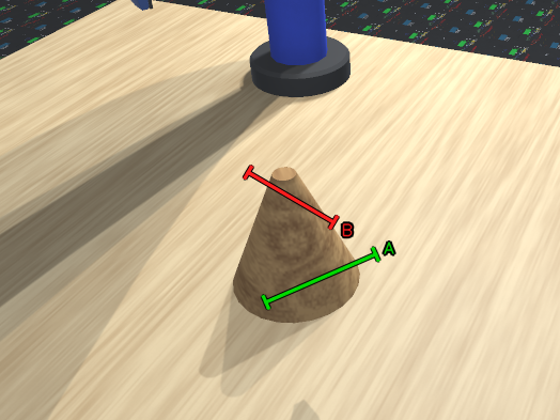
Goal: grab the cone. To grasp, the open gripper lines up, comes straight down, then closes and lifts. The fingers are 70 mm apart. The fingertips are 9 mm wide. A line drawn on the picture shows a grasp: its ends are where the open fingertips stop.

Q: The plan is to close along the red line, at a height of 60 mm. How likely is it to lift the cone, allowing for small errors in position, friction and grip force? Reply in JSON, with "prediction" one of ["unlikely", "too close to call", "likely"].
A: {"prediction": "likely"}
